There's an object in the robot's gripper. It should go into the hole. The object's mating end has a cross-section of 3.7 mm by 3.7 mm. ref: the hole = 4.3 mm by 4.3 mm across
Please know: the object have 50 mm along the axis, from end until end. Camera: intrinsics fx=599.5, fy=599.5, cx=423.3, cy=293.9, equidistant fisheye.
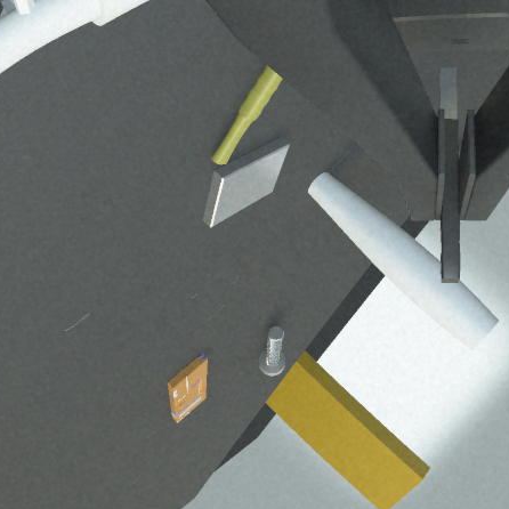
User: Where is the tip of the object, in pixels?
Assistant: x=448, y=71
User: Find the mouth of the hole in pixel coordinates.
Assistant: x=460, y=41
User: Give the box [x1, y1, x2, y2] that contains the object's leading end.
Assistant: [440, 67, 456, 74]
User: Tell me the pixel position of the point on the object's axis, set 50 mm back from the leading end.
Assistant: x=450, y=279
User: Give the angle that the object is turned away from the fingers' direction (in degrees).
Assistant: 90°
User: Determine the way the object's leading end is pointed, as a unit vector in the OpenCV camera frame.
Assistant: [0.00, -0.99, 0.12]
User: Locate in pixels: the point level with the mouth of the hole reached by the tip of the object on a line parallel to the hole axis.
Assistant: x=447, y=39
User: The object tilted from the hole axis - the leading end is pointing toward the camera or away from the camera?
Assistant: away
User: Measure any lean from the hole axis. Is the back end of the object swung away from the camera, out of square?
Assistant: No
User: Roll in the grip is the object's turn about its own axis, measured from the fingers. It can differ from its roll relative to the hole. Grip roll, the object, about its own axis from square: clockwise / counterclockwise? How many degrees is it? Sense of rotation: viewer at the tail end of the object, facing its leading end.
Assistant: Hard to tell from this view: probably between 30° clockwise and 4° counterclockwise. I'd look again from closer, or from another side.
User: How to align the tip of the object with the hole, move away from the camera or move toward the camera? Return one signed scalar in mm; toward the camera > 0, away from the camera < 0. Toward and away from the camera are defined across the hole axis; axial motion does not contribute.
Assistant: -2
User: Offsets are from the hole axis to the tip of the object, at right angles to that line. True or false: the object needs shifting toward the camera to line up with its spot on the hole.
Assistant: False
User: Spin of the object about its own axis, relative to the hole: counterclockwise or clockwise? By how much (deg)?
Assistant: Hard to tell from this view: somewhere between 16° clockwise and 18° counterclockwise. I'd look again from closer, or from another side.
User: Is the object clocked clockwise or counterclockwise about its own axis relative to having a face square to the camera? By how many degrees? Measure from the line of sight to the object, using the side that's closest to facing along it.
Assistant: Can't tell exactly from this view: probably between 9° clockwise and 25° counterclockwise. A closer look or another angle would help.
